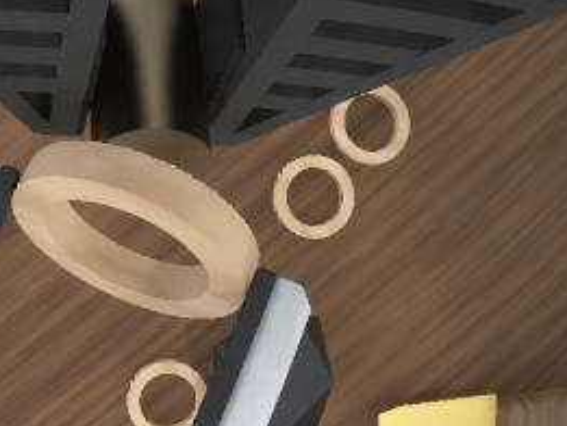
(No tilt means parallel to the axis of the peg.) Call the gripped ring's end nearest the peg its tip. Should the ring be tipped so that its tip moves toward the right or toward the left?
Its tip should move toward the left.
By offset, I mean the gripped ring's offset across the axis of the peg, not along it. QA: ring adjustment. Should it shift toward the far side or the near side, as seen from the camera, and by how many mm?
Near side, 1 mm
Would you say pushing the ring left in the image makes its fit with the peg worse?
Yes
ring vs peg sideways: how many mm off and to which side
1 mm, left
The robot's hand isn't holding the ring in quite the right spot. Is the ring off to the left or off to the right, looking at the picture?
It's off to the left.
